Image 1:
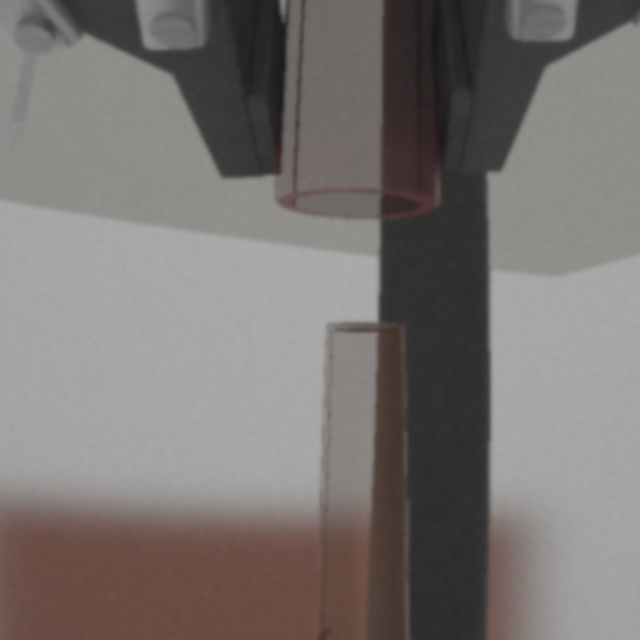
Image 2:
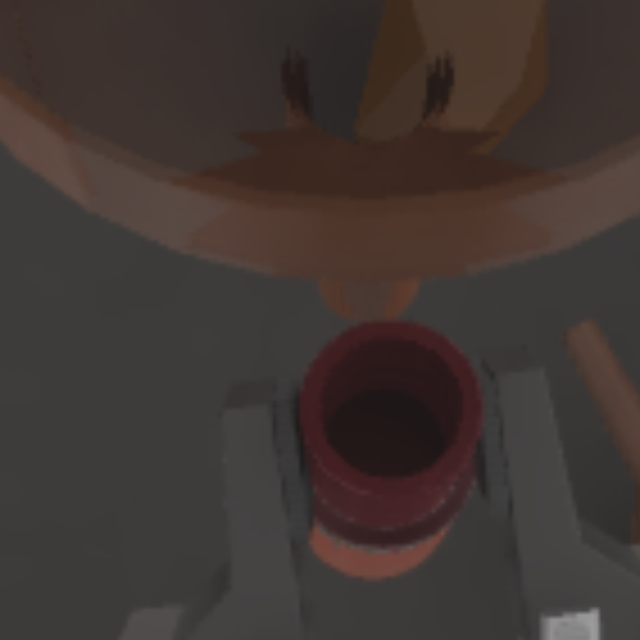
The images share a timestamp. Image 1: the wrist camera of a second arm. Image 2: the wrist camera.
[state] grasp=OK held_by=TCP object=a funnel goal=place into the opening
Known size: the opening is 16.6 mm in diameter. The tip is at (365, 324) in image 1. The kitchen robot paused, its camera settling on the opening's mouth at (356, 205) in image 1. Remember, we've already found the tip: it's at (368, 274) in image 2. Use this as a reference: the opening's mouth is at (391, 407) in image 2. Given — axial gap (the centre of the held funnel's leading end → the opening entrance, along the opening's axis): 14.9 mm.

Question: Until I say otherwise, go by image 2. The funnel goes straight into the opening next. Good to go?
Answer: Not yet. Swing the funnel's rear end 5° toward the bottom of the picture, pivoting on its tip. Move the funnel 3.0 mm right and 12.0 mm toward the bottom of the picture. Then slide it straight in.
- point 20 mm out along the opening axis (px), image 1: (353, 361)
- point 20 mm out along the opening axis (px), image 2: (397, 376)
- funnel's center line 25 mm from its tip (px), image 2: (367, 187)
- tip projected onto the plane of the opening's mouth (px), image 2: (365, 305)
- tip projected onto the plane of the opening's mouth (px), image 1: (366, 221)

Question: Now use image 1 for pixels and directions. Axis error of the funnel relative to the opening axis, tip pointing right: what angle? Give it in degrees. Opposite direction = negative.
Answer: 0

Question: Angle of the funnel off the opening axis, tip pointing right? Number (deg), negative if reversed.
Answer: 0

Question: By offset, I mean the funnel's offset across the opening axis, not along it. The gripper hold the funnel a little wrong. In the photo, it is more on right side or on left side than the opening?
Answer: Right side

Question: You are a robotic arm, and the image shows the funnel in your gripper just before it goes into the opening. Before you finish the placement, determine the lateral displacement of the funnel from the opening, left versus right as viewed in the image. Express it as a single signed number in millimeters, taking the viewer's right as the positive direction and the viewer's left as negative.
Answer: +1.4 mm
